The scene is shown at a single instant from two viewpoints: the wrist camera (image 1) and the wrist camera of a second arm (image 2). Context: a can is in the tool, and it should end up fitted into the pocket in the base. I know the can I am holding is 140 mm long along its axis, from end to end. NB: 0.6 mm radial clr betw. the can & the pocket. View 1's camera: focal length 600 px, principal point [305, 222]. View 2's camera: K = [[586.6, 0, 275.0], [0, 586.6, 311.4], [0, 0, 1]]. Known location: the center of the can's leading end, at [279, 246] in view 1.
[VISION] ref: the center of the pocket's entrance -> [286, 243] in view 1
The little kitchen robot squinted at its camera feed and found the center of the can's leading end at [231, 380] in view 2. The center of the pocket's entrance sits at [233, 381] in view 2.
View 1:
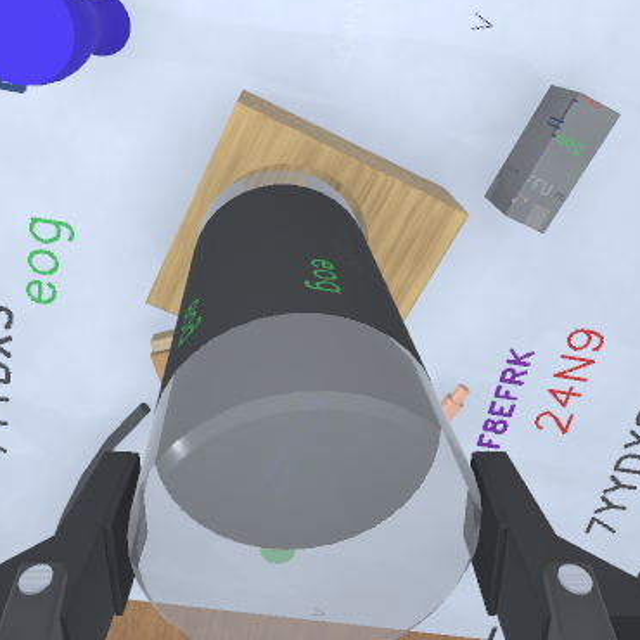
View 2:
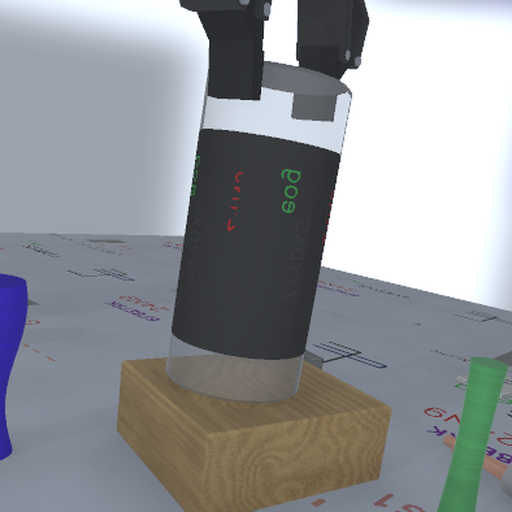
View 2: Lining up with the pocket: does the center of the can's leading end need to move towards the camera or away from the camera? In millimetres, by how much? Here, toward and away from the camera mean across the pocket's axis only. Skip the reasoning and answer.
2.8 mm away

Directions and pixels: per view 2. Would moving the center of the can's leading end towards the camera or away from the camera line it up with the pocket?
Away

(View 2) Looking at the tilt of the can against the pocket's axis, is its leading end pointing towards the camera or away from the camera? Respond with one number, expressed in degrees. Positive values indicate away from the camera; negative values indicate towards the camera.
-2

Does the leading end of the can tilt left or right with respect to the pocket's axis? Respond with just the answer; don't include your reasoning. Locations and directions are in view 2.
Left

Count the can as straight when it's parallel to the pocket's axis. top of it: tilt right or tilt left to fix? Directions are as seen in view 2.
left
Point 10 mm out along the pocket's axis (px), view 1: [286, 253]
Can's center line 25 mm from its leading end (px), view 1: [282, 273]
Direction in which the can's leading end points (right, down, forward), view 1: [-0.08, -0.35, 0.94]
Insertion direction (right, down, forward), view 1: [-0.03, -0.33, 0.94]
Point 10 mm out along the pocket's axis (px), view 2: [236, 362]
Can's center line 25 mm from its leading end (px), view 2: [240, 330]
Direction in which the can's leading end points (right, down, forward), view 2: [-0.17, 0.97, 0.19]
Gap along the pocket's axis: 1.6 mm
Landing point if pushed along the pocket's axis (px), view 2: [231, 383]
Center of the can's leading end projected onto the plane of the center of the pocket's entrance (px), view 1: [279, 245]
